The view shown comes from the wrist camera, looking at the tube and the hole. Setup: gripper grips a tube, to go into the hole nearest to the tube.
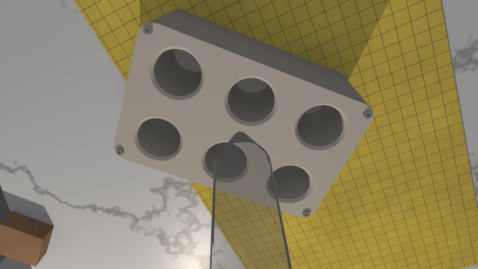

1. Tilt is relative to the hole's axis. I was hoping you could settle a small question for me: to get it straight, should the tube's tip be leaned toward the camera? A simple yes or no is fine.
No

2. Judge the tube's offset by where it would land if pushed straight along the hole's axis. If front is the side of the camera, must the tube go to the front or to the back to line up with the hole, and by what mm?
To the front, 3.1 mm.

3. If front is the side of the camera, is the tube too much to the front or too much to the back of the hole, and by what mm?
Too much to the back, 3.1 mm.

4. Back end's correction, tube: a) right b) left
b

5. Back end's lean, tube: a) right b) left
a

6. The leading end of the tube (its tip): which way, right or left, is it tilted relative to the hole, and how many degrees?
Left, 5.5°

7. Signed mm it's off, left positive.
4.8 mm

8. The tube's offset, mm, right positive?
-4.8 mm
